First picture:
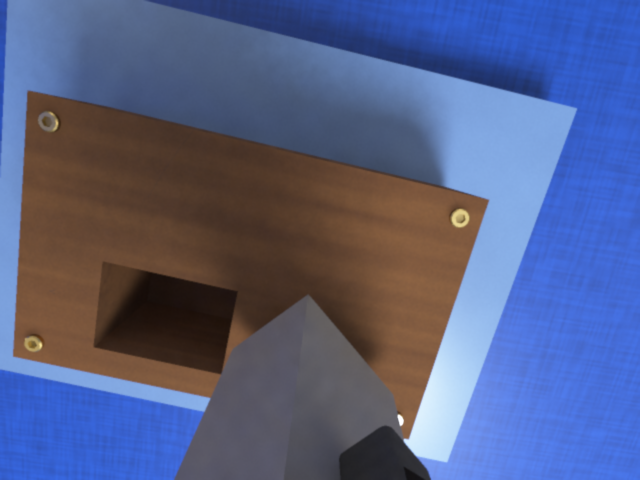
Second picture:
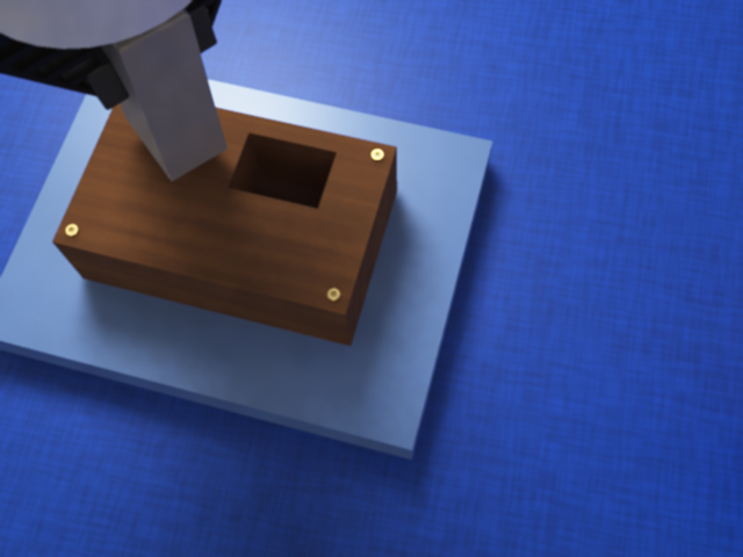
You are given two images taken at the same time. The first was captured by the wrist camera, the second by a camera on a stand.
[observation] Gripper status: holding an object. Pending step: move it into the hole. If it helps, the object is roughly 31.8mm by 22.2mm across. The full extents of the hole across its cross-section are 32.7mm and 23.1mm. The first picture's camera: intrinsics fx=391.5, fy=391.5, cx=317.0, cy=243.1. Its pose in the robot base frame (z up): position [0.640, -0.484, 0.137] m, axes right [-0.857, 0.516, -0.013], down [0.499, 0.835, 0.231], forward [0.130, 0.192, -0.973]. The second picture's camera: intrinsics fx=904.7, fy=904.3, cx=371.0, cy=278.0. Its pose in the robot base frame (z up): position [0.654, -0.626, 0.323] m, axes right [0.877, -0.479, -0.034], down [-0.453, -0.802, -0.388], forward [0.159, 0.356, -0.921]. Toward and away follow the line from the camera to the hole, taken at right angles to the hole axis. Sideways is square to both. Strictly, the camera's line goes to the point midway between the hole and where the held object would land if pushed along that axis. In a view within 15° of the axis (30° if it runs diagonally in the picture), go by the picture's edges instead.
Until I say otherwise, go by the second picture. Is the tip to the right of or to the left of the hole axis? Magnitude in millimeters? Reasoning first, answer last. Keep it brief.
Tip at (176, 134), hole at (282, 169)
Gap along the axis ≈ 6.8 mm
Pushed straight in, it lands at (181, 144)
Its miss has a component of 87.9 px left
Scale that way ≈ 2.86 px/mm
Offset = 87.9 / 2.86 = 30.7 mm
Answer: 30.7 mm left
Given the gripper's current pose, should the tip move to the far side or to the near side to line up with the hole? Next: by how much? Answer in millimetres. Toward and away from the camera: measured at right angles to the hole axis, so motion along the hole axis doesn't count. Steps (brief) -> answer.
The second picture: tip at (176, 134), hole at (282, 169)
The first picture: tip at (313, 369), hole at (164, 319)
Let g be the gap along the axis, d the offset away from the second picture's camera, and s the offset to the right in the second picture
s ≈ -30.7 mm
In the second picture it looks 20.3 mm out along the axis: 0.51 g + 0.86 d + 0.08 s = 20.3
In the first picture it looks 33.1 mm across the axis (right is positive): 0.91 d - 0.41 s = 33.1
Solving: g = 6.6 mm, d = 22.5 mm
Answer: 22.5 mm to the near side
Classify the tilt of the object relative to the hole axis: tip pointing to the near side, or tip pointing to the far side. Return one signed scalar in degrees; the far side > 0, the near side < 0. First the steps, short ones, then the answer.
Tip at (176, 134)
50 mm back along its center line: (141, 38)
If it were straight, that would be at (137, 44)
The difference has a component of 4.5 px to the far side
At about 2.7 px/mm, that's 4.5 / 2.7 = 1.7 mm
Its rear end leans asin(1.7 / 50) = 2° that way, so its tip points to the near side
Answer: -2
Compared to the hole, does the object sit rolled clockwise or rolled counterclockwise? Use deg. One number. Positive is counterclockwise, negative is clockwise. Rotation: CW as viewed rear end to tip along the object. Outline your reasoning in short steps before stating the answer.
Across its tip, its midline runs from (150, 149) to (202, 120)
Matched to the hole, that would run from (166, 159) to (187, 111)
So it's rolled about 39° clockwise
Answer: -39
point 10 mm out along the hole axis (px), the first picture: (146, 338)
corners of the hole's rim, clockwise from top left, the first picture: (102, 261), (237, 291), (221, 374), (93, 347)
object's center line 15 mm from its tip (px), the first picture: (310, 414)
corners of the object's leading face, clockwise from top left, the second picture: (129, 120), (180, 91), (224, 149), (173, 179)
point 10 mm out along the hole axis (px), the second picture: (279, 155)
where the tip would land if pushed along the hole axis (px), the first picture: (314, 355)
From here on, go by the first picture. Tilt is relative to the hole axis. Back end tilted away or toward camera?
away
